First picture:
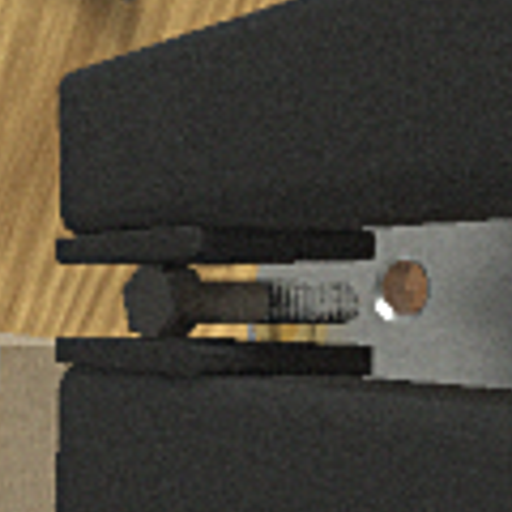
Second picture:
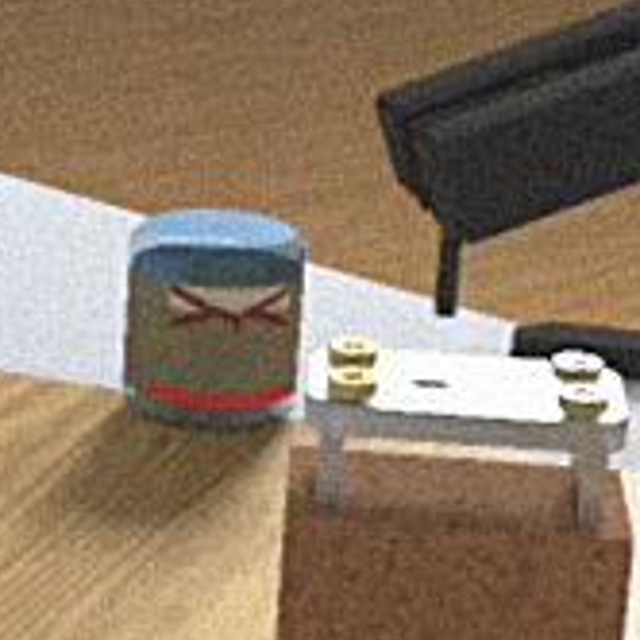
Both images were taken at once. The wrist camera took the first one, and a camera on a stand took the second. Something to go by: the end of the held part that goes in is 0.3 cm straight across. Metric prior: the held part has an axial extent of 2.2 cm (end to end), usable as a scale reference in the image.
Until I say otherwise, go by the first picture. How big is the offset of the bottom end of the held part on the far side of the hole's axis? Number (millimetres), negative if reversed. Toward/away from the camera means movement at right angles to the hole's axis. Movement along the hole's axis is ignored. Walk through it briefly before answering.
The first picture: tip at (344, 302), hole at (401, 288)
The second picture: tip at (444, 314), hole at (430, 383)
Let g be the gap along the axis, d the offset away from the first picture's camera, and s the offset downward in the first picture
s ≈ 1.1 mm
In the first picture it looks 4.2 mm out along the axis: 0.55 g + 0.84 d - 0.01 s = 4.2
In the second picture it looks 8.3 mm out along the axis: 0.96 g - 0.08 d - 0.28 s = 8.3
Solving: g = 8.9 mm, d = -0.8 mm
Answer: -0.8
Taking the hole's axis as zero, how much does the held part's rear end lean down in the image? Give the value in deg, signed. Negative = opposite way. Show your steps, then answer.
Tip at (344, 302)
20 mm back along its center line: (169, 300)
If it were straight, that would be at (169, 300)
The difference has a component of 0.0 px up in the image
At about 15.92 px/mm, that's 0.0 / 15.92 = 0.0 mm
Its rear end leans asin(0.0 / 20) = 0° that way
Answer: 0
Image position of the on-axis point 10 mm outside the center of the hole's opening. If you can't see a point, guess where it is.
(328, 287)
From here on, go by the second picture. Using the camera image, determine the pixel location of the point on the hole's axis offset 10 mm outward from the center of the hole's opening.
(437, 303)
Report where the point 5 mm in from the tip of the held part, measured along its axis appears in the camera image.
(448, 274)
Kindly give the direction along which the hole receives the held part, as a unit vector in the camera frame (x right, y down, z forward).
[-0.05, 0.95, 0.30]
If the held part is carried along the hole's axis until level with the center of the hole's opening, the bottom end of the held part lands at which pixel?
(438, 386)
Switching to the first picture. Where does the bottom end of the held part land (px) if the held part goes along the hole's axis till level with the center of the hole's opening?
(408, 303)
